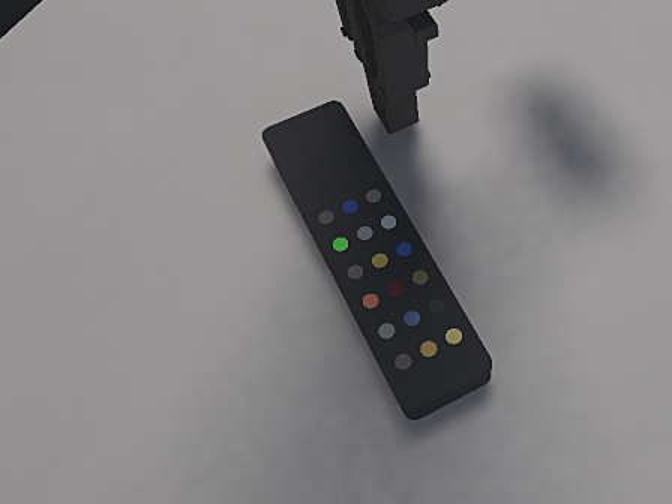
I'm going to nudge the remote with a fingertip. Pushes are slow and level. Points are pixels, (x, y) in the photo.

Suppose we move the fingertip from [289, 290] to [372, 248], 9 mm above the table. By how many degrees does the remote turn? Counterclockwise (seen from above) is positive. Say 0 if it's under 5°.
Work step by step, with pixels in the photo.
In the photo, it goes mostly right.
The center of mass is at [371, 249].
The push's line passes through the center of mass.
Pushing right, through the center of mass, slides it with almost no turn.
Answer: 0
